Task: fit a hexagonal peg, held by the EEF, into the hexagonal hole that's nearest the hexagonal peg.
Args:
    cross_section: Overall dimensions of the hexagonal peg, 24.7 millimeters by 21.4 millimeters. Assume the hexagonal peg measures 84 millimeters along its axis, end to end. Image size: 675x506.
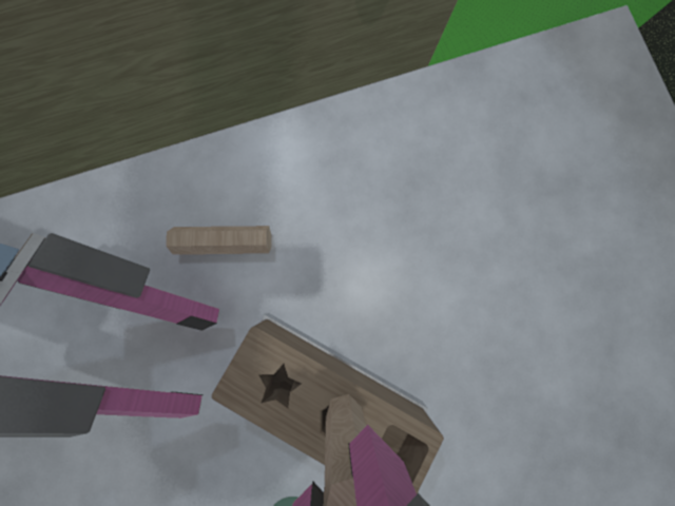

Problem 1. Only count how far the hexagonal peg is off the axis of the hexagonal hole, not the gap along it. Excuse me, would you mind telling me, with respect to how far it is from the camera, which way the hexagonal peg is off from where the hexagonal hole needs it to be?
Too near the camera

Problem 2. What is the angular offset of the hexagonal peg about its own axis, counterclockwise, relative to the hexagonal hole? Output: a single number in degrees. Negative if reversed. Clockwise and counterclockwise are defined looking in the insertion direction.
-16.2

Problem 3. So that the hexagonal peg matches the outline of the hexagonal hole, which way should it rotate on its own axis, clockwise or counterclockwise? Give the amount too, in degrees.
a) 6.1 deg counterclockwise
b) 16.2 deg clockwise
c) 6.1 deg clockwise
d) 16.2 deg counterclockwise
d

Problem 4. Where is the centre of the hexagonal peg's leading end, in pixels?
(343, 412)

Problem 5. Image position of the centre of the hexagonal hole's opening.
(338, 421)

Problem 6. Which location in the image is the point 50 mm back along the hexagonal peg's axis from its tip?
(348, 456)

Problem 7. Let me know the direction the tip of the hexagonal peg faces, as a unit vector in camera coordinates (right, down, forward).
[-0.02, 0.10, 0.99]

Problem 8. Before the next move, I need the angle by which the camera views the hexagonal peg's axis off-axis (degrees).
23.2 deg

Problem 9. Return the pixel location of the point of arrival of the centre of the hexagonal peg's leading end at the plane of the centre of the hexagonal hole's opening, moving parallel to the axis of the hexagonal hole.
(343, 411)

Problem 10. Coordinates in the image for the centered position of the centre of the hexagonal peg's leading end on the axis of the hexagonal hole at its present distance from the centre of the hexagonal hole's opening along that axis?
(338, 422)
